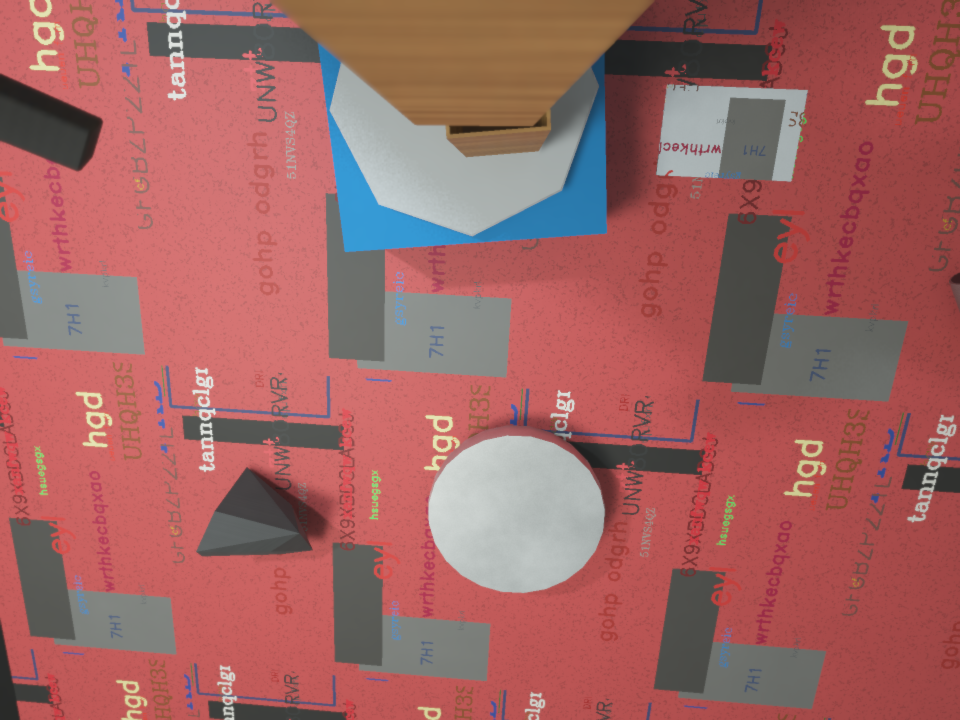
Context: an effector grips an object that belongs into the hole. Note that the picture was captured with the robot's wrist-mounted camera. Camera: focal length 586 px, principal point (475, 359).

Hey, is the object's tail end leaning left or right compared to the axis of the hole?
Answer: Right

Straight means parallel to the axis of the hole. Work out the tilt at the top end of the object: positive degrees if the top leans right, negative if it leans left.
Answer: +3°

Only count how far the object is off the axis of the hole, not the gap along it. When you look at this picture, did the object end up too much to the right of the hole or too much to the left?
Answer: left

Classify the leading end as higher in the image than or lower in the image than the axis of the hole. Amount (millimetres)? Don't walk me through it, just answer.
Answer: 3.0 mm lower

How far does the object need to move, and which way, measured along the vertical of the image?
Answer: 3.0 mm toward the top

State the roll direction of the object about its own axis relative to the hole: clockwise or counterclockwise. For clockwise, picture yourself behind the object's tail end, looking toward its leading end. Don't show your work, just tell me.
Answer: Clockwise

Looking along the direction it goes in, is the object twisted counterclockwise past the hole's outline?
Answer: No.

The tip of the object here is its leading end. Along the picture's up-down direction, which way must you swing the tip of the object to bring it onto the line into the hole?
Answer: Downward

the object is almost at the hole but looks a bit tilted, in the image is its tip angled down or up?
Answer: its tip is angled up.

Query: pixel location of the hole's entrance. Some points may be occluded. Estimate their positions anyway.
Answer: (495, 77)

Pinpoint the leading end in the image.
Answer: (474, 61)

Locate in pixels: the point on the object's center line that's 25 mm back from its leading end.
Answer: (473, 41)

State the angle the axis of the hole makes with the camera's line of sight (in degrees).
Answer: 11

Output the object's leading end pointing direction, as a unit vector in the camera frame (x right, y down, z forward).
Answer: [0.01, -0.29, 0.96]

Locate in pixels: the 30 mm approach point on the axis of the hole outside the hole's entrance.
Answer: (492, 57)

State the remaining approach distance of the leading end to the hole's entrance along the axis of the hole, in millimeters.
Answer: Can't tell exactly from nearly end-on: roughly 19 to 43 mm. A side view would settle it.

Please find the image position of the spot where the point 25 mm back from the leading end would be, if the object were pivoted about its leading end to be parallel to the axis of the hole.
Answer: (468, 38)

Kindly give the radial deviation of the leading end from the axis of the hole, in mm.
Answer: 5.8
